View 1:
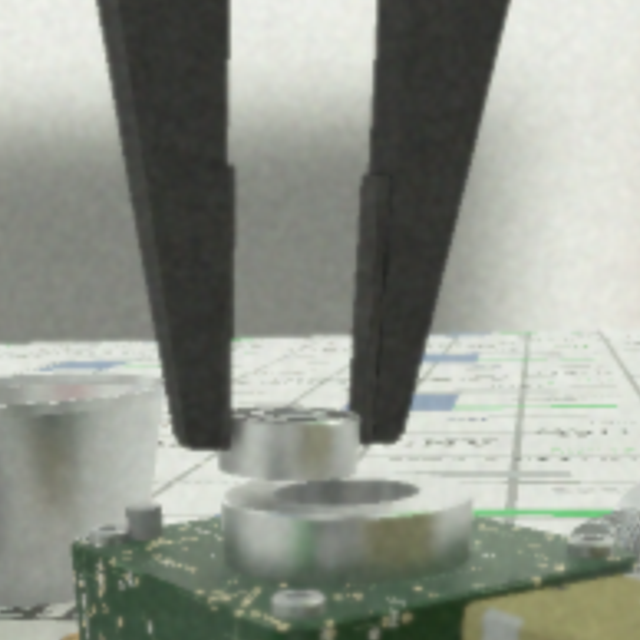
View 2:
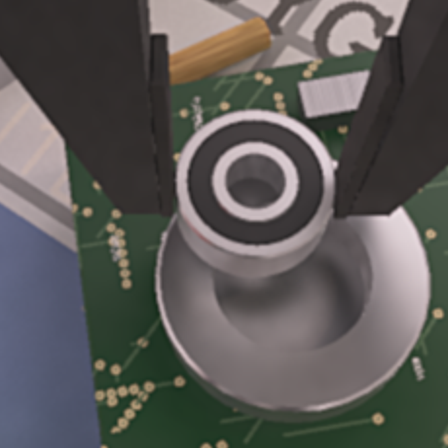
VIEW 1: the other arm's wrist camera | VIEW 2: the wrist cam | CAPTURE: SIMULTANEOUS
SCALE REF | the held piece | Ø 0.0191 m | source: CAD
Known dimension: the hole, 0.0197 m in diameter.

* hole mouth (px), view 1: (346, 491)
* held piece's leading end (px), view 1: (287, 469)
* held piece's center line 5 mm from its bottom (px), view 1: (289, 430)
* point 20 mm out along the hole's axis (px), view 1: (347, 326)
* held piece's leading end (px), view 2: (251, 204)
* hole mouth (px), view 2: (291, 273)
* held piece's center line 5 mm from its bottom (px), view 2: (254, 188)
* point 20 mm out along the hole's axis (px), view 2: (301, 211)
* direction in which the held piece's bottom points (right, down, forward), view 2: [0.01, 0.37, 0.93]
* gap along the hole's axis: 2 mm
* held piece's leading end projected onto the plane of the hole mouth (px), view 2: (251, 210)
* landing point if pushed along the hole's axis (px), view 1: (287, 485)

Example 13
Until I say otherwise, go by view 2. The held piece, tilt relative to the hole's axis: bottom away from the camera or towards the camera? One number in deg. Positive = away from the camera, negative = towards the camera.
0.6

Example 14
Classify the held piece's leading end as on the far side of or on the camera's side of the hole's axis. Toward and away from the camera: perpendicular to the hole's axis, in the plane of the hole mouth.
far side

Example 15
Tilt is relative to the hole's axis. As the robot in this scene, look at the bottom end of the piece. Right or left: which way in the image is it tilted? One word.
left

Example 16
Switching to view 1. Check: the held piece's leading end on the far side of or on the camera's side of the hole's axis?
far side

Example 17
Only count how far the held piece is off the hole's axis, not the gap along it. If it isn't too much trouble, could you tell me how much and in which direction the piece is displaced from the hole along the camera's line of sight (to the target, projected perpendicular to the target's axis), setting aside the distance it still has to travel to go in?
6 mm away from the camera
